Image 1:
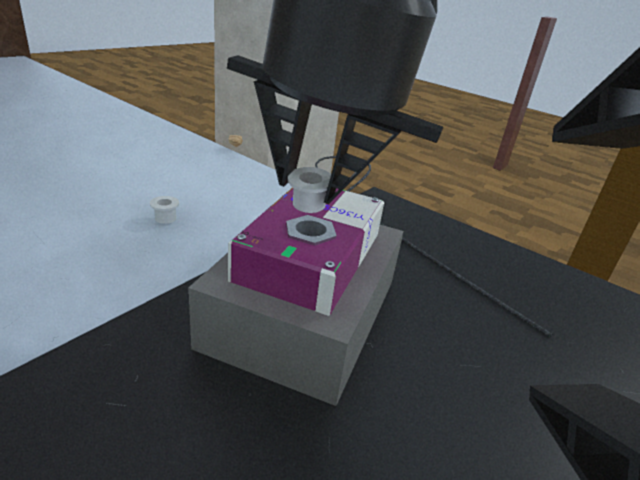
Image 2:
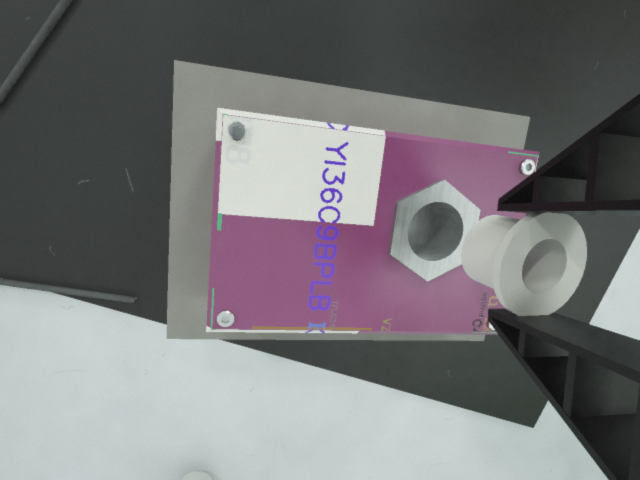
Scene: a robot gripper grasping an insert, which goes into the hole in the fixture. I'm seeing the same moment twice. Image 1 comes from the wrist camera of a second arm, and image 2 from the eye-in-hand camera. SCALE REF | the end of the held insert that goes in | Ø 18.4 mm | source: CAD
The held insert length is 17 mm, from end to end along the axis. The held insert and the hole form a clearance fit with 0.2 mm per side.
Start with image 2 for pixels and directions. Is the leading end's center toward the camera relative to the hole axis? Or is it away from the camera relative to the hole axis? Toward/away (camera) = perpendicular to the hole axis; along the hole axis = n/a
Away
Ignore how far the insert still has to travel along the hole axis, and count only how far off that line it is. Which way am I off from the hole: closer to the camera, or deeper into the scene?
Deeper into the scene.
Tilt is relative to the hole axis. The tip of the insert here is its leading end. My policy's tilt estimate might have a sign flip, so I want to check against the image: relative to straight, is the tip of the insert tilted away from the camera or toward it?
The tip is tilted toward the camera.
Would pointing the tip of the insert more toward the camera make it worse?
Yes
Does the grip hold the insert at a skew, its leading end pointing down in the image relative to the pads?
No
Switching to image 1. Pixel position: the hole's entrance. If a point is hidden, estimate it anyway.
(311, 228)
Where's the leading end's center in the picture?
(309, 203)
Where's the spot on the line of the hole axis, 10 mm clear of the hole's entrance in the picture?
(312, 213)
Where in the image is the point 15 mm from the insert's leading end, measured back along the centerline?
(310, 180)
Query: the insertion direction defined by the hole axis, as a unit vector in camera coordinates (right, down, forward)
[-0.11, 0.85, 0.52]
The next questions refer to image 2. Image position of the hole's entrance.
(436, 231)
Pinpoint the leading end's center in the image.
(490, 249)
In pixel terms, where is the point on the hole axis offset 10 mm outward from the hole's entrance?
(453, 238)
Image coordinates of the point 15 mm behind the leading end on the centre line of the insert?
(538, 264)
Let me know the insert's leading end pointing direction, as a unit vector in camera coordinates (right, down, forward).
[-0.30, -0.21, 0.93]
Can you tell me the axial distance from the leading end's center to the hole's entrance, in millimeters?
18.7 mm
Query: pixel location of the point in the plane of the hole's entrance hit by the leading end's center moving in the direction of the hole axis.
(452, 235)
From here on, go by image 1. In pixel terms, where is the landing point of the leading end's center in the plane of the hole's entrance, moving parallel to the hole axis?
(306, 232)
